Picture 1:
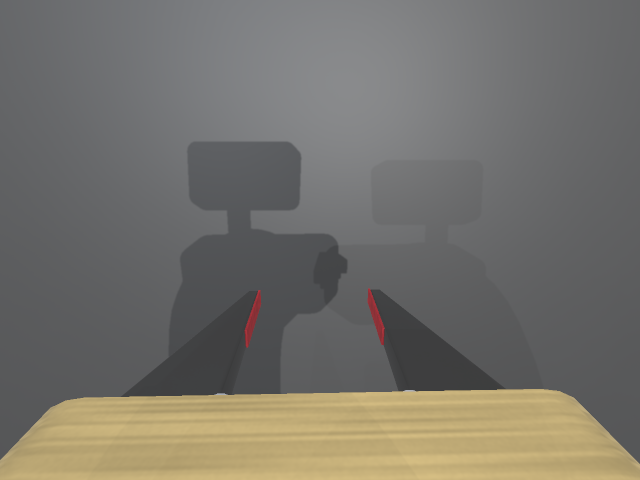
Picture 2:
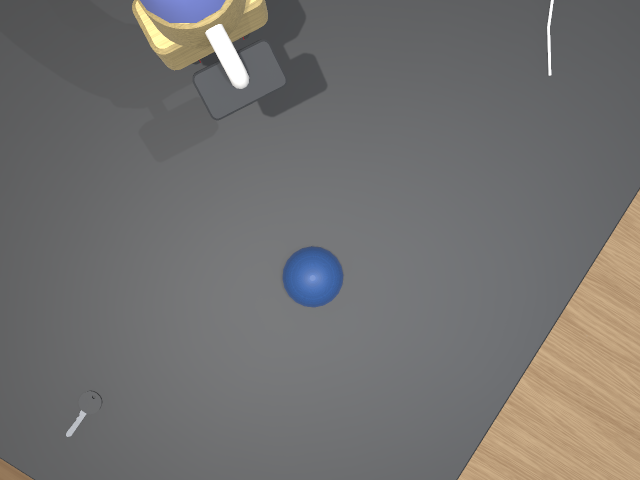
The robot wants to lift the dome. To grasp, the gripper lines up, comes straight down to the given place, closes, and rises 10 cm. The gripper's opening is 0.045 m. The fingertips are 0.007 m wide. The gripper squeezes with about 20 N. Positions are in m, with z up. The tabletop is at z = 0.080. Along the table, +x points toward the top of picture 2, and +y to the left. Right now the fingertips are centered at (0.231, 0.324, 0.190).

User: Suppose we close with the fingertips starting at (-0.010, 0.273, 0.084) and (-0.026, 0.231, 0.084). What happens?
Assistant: A finger catches its edge, and pushes it aside.
